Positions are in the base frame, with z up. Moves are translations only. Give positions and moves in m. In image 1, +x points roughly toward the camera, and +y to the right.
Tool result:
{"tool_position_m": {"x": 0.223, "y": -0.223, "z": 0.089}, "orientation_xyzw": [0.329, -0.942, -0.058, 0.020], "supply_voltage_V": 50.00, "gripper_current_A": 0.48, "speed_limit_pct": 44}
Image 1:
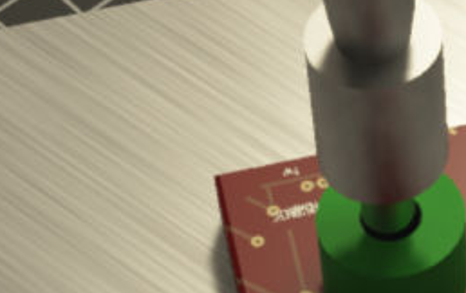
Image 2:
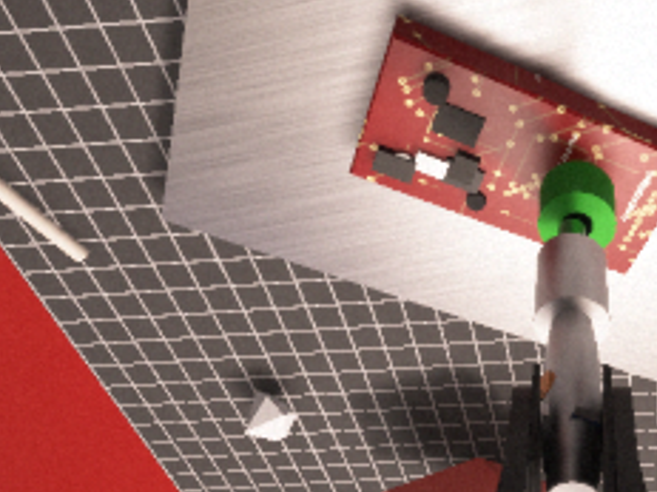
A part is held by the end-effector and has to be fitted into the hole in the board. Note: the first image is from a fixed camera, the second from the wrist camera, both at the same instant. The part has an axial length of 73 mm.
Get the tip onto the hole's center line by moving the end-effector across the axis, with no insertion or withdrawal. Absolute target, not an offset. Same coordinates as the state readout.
{"x": 0.221, "y": -0.223, "z": 0.089}
